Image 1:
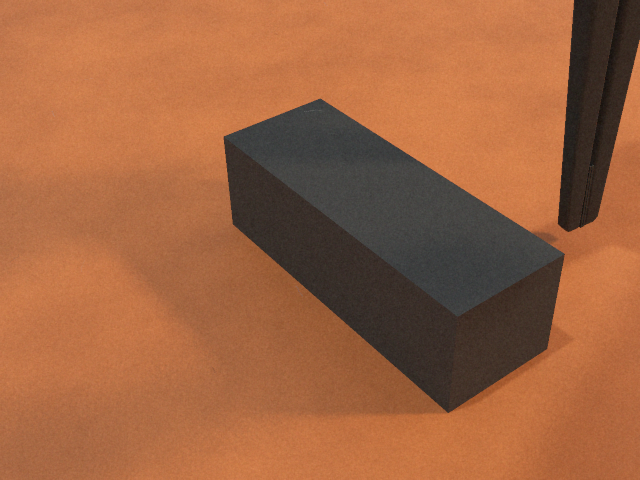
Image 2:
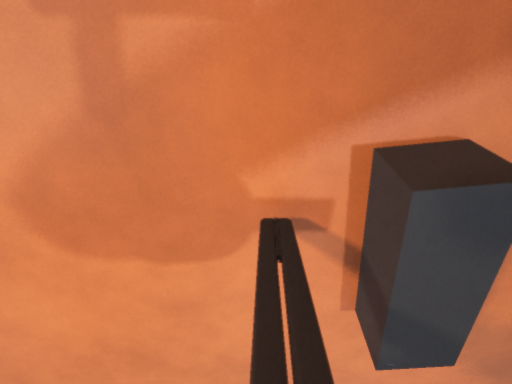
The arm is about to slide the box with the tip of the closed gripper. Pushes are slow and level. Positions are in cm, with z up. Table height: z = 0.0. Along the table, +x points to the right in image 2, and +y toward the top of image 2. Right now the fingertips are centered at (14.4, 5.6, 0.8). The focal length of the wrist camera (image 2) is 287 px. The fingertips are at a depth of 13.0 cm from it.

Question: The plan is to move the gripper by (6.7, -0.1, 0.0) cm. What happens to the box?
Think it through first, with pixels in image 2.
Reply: The push goes from (275, 221) to (421, 223).
In image 2, it goes mostly right.
The center of mass is at (417, 266). Projected to the push's height, it's at (407, 251).
The push's line passes above the center of mass.
Pushing right, above the center of mass, turns it clockwise.
Answer: It slides, and turns clockwise by about 25° (seen from above).
